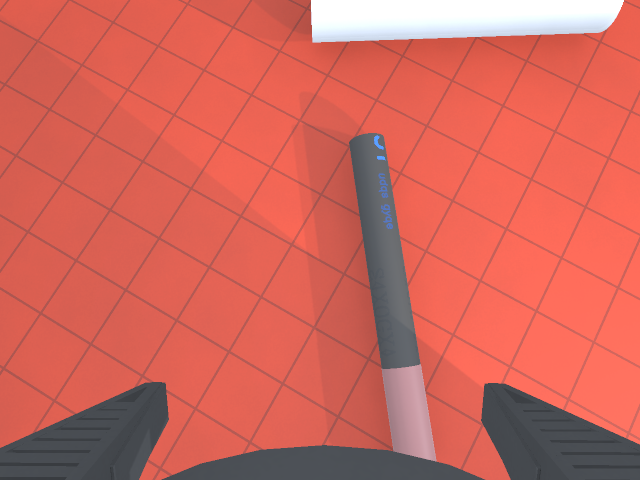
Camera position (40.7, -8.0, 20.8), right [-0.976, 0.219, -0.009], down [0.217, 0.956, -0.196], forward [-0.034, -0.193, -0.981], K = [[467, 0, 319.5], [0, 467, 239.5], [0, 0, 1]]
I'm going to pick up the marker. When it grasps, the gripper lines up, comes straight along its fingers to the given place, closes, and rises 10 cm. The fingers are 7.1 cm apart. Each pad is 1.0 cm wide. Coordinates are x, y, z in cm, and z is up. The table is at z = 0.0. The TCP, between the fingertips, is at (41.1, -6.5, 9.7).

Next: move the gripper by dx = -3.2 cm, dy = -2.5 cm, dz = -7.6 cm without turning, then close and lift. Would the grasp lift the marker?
No

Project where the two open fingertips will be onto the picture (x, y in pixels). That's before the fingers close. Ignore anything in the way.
(298, 290) and (477, 290)

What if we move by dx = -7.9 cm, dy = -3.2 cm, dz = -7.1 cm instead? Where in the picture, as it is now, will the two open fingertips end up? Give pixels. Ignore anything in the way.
(412, 246) and (593, 246)

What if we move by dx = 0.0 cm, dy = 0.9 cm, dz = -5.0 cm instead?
(222, 406) and (439, 407)

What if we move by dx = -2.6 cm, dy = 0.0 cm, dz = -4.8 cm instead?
(294, 362) and (511, 362)
